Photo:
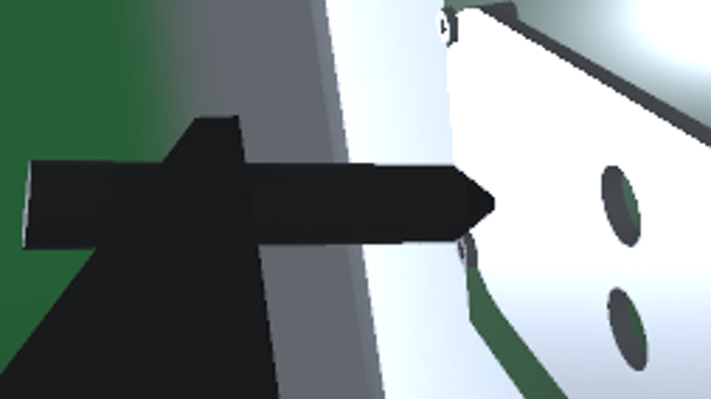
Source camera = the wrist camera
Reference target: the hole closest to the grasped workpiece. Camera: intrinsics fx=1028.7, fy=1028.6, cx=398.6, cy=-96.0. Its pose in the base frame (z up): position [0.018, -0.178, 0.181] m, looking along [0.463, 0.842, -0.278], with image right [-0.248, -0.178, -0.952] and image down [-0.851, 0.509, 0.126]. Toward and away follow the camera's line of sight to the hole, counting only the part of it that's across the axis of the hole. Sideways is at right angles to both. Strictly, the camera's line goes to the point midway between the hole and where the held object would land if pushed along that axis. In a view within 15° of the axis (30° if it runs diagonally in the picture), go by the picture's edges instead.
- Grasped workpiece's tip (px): (492, 203)
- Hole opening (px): (620, 205)
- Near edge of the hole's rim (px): (637, 201)
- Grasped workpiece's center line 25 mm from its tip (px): (284, 203)
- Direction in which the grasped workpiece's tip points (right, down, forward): [0.93, 0.10, 0.35]
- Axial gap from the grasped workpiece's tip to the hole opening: 15.7 mm
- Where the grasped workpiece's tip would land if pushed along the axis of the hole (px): (612, 176)
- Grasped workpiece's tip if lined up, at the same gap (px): (499, 233)

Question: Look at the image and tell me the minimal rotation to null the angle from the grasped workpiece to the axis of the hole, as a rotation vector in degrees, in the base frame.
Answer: [-10, -9, 0]

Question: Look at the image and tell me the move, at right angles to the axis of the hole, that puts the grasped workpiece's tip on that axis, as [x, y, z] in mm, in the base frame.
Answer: [-3.4, 0.7, 0.0]

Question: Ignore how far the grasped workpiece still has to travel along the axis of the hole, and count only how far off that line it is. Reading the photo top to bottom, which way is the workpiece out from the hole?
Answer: Toward the top

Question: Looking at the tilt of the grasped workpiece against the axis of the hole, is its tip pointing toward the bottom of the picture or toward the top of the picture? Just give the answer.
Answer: Down

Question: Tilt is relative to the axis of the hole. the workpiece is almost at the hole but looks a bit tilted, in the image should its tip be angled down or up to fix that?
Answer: its tip should be angled up.

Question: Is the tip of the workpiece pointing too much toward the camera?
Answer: No

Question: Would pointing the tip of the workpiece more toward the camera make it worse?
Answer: No

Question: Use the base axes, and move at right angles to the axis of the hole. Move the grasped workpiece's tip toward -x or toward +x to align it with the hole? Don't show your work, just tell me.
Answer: -x

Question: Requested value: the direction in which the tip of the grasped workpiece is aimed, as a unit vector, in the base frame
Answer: [-0.15, 0.18, -0.97]
